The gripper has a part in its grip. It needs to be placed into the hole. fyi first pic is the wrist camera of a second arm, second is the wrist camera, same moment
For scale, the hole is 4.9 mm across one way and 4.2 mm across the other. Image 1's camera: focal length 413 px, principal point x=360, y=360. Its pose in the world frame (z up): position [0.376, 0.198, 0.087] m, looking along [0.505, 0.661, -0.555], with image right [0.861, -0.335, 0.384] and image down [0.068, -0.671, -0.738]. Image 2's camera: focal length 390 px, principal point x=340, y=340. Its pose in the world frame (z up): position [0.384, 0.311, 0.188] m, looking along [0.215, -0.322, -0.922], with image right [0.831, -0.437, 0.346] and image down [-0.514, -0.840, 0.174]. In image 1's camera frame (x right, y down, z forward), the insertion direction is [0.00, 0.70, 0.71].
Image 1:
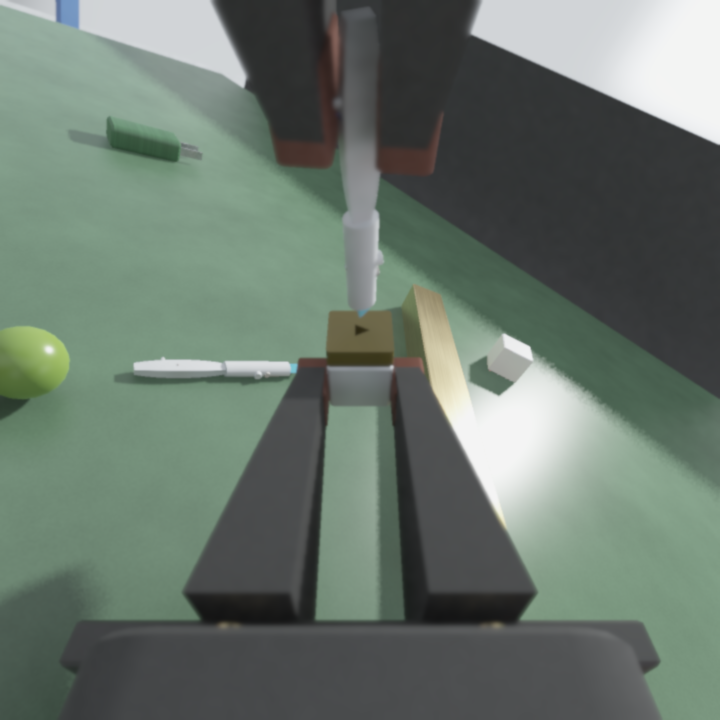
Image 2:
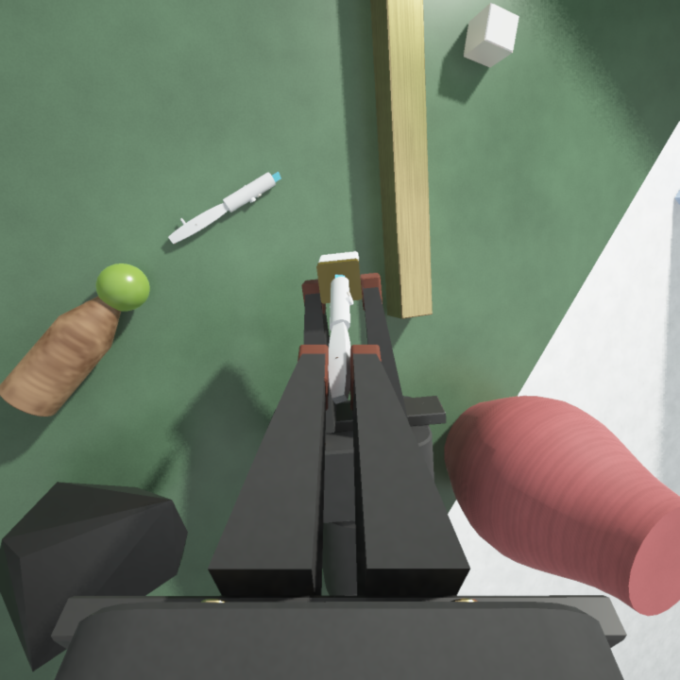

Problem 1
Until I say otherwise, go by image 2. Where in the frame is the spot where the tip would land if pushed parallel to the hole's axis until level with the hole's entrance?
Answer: x=339, y=275

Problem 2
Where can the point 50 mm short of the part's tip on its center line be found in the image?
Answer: x=339, y=358

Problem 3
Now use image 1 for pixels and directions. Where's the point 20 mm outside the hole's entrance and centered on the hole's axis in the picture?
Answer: x=359, y=267

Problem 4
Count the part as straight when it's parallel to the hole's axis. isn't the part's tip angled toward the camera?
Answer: no

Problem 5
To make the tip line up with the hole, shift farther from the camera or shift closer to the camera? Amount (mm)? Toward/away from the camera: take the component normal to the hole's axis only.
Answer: Closer, 3.0 mm

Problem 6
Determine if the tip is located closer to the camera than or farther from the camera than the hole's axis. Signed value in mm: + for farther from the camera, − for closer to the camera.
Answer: 3.0

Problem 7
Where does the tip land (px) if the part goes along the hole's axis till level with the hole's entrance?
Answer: x=361, y=323

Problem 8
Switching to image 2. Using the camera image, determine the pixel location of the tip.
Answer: x=339, y=277

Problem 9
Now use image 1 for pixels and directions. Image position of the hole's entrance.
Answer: x=359, y=330

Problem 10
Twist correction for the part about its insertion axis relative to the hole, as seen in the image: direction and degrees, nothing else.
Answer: clockwise 18°

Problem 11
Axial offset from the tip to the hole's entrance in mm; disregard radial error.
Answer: 4.2 mm

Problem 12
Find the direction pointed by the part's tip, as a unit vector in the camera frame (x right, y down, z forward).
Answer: [0.01, 0.45, 0.89]

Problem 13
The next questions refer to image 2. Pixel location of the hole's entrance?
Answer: x=339, y=282

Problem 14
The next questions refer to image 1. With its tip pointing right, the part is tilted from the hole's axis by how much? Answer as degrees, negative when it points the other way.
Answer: 1

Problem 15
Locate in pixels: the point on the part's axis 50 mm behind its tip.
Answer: x=359, y=140

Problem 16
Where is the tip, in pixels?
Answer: x=361, y=311

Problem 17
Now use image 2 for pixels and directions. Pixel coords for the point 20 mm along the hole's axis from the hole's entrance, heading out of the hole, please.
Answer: x=338, y=294

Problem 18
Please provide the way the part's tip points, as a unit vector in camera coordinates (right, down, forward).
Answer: [0.00, -0.63, 0.78]

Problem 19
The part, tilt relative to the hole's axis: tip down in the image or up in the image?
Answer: Up

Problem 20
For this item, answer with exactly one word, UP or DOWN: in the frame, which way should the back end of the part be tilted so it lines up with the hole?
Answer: UP
